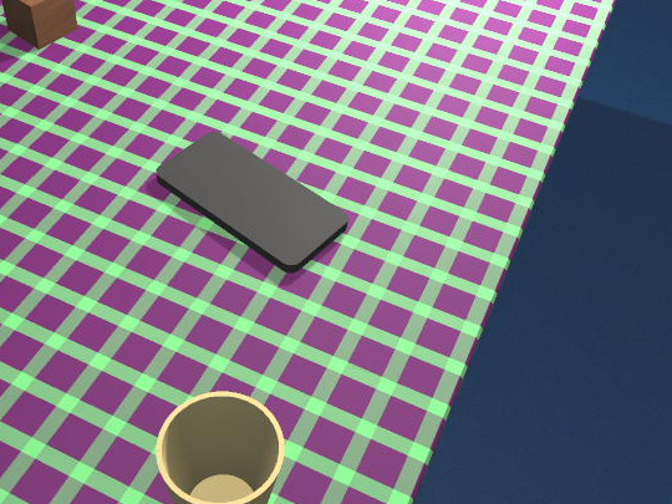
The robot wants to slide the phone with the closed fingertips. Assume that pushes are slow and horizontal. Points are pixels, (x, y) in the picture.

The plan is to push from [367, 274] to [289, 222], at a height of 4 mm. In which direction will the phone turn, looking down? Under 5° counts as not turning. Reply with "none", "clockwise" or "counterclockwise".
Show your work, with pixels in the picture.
In the picture, it goes mostly left.
The center of mass is at [250, 197].
The push's line passes through the center of mass.
Pushing left, through the center of mass, slides it with almost no turn.
Answer: none
